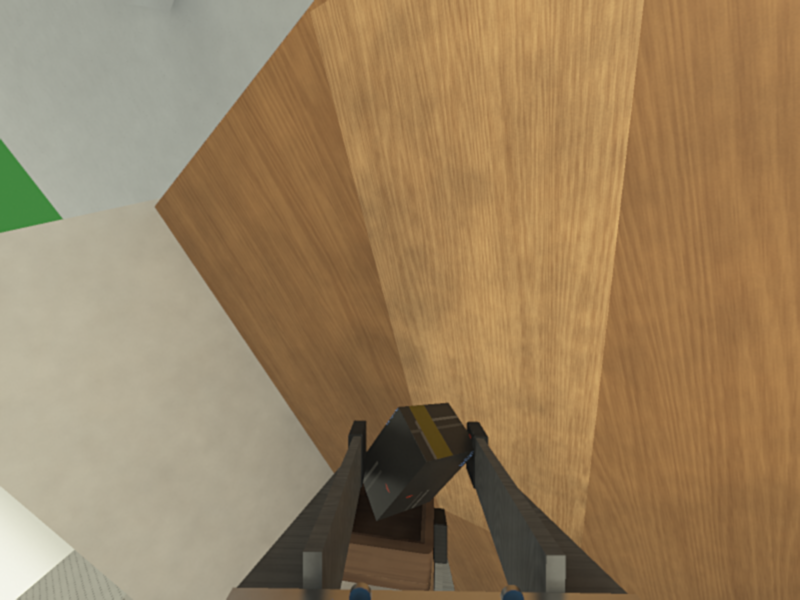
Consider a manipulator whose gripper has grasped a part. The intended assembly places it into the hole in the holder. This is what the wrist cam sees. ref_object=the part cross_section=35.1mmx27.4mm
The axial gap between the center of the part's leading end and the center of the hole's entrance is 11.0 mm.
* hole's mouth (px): (385, 500)
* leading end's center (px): (393, 483)
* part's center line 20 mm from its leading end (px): (411, 462)
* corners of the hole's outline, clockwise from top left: (356, 468), (424, 476), (420, 538), (339, 527)
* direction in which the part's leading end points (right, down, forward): [-0.46, 0.80, 0.39]
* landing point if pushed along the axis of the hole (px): (393, 497)
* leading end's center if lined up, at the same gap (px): (384, 486)
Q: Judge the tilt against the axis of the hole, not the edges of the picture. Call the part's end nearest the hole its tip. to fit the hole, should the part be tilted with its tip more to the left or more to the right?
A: right
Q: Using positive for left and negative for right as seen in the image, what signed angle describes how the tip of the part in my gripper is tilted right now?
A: 27°
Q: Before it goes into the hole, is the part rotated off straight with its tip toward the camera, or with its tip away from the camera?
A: It's rotated with its tip away from the camera.
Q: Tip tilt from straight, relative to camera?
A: 5° away from the camera.
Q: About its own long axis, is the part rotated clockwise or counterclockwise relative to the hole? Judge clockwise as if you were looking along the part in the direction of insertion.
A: counterclockwise
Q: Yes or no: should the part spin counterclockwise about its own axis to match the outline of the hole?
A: no
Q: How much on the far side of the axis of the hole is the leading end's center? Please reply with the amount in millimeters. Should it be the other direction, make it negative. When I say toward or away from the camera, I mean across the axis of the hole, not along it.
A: 1
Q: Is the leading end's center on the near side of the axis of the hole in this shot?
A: no
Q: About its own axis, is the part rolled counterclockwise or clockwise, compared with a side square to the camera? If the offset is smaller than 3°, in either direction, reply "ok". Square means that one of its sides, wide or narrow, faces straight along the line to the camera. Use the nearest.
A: clockwise
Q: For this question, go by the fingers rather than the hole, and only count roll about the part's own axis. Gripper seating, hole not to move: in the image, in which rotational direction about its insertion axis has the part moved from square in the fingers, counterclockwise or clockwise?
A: Counterclockwise
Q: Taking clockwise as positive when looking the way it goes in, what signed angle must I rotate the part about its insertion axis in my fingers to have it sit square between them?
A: 30°
